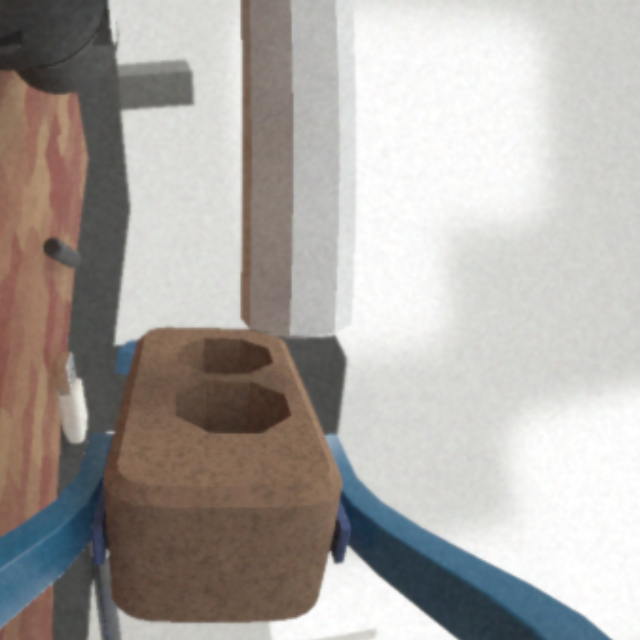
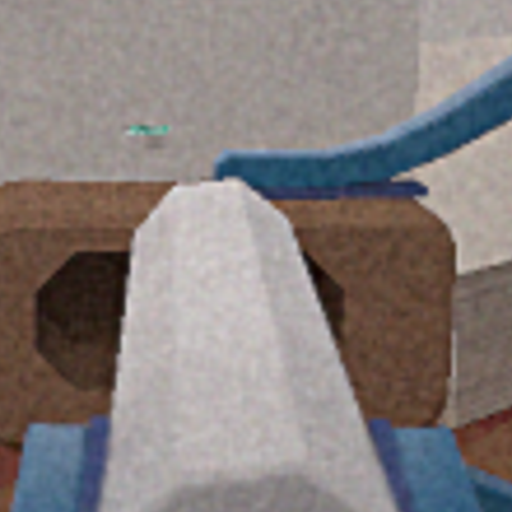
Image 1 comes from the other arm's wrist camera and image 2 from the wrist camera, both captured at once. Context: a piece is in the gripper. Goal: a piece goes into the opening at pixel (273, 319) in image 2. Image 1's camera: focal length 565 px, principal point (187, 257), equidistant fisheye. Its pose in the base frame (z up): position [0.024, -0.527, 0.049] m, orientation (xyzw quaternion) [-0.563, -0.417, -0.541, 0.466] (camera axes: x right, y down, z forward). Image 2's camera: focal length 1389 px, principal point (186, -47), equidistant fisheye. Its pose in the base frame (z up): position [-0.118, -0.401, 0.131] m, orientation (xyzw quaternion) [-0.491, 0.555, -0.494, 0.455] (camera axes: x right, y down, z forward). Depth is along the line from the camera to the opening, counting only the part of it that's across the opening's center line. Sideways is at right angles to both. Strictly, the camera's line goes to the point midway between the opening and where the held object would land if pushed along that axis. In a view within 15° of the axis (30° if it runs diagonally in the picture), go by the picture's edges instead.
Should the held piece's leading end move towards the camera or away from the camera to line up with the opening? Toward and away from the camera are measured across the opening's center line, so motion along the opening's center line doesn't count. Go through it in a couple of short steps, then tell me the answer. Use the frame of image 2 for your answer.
Image 2: tip at (213, 254), opening at (273, 319)
Image 1: tip at (295, 324), opening at (232, 404)
Let g be the gap along the axis, d the offset away from image 2's camera, and s the offset to the right in image 2
s ≈ -2.6 mm
In image 2 it looks -11.8 mm out along the axis: 0.31 g + 0.95 d + 0.02 s = -11.8
In image 1 it looks 16.4 mm out along the axis: 0.89 g - 0.27 d - 0.37 s = 16.4
Solving: g = 12.4 mm, d = -16.4 mm
Answer: Away
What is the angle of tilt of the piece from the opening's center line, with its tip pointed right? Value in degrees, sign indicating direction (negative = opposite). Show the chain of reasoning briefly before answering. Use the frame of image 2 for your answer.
Tip at (213, 254)
50 mm back along its center line: (227, 372)
If it were straight, that would be at (273, 362)
The difference has a component of 44.9 px left
At about 9.82 px/mm, that's 44.9 / 9.82 = 4.6 mm
Its back end leans asin(4.6 / 50) = 5° that way, so its tip points right
Answer: 5
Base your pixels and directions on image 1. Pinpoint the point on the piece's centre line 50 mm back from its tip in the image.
(298, 70)
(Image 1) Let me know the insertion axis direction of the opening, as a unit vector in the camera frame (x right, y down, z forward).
[-0.02, 0.98, 0.22]
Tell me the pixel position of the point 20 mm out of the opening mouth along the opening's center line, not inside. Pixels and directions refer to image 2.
(297, 358)
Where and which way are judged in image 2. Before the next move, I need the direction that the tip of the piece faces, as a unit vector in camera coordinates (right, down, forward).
[-0.01, -0.03, 1.00]
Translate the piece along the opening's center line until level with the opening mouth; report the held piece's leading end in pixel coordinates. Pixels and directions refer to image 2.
(203, 236)
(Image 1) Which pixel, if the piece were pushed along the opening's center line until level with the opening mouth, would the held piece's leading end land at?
(290, 381)
